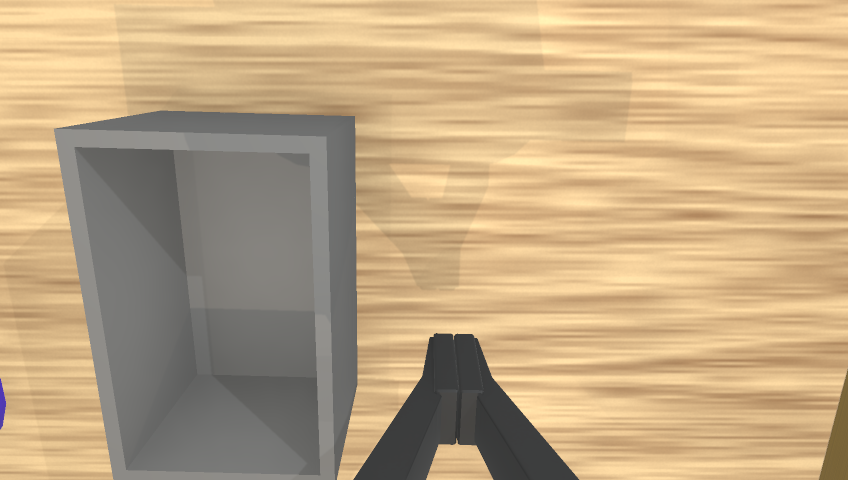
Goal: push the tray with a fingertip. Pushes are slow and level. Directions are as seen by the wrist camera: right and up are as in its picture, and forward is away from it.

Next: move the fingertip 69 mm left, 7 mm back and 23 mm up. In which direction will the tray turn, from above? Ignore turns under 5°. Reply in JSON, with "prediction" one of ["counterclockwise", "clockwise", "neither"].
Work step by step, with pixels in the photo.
The push goes from (452, 356) to (216, 283).
In the photo, it goes mostly left.
The center of mass is at (247, 281). Projected to the push's height, it's at (237, 292).
The push's line passes through the center of mass.
Pushing left, through the center of mass, slides it with almost no turn.
Answer: {"prediction": "neither"}

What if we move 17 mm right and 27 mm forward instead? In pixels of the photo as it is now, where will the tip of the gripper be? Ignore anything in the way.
(497, 340)

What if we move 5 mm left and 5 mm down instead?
(435, 372)
